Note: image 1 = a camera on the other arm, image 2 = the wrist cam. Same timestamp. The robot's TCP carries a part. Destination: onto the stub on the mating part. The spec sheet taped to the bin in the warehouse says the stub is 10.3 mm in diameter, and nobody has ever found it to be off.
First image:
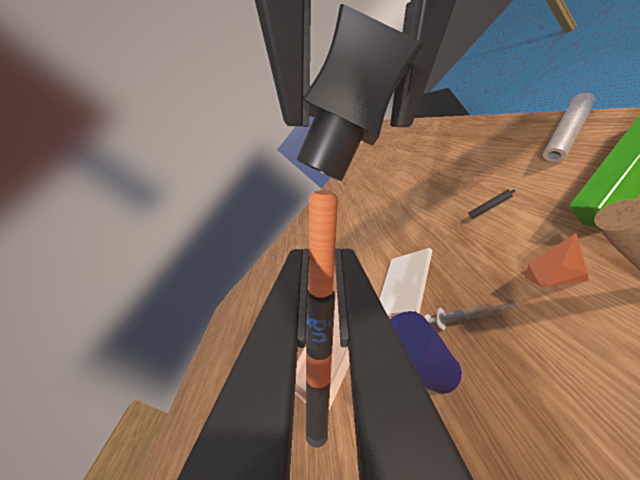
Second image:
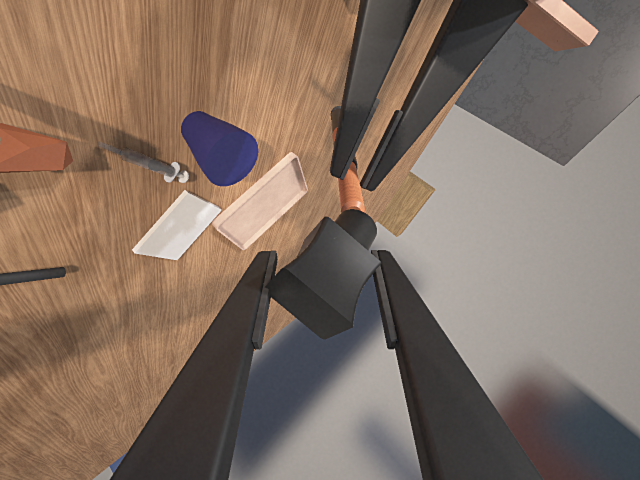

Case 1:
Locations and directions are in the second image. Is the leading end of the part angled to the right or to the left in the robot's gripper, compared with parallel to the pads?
right
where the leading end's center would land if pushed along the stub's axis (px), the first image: (318, 191)
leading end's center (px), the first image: (319, 171)
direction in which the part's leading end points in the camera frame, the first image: [-0.42, 0.89, 0.19]
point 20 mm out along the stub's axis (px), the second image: (357, 243)

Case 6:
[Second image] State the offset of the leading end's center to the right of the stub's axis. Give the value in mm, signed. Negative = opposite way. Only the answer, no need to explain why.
0.6

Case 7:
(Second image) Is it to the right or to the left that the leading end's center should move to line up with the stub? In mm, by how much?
0.6 mm left
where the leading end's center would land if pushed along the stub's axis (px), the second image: (355, 216)
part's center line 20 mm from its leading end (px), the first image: (344, 114)

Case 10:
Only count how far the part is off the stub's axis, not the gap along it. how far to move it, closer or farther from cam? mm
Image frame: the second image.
closer, 2.3 mm

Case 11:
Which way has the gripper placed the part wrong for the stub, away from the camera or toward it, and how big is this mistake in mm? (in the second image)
Away from the camera, 2.3 mm.
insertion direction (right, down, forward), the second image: [0.01, -0.65, 0.76]
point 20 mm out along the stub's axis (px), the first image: (325, 131)
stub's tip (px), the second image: (353, 212)
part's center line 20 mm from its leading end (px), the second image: (337, 257)

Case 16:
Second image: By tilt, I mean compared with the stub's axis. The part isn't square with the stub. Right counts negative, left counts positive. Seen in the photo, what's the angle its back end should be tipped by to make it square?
-26°

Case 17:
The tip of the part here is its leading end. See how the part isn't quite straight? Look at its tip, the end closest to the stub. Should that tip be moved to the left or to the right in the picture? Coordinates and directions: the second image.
Left
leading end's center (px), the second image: (356, 227)
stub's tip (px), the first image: (323, 192)

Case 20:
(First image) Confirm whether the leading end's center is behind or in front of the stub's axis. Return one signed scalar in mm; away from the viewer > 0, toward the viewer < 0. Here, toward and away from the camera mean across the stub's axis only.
1.5

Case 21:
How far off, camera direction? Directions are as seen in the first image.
1.5 mm too far from the camera.
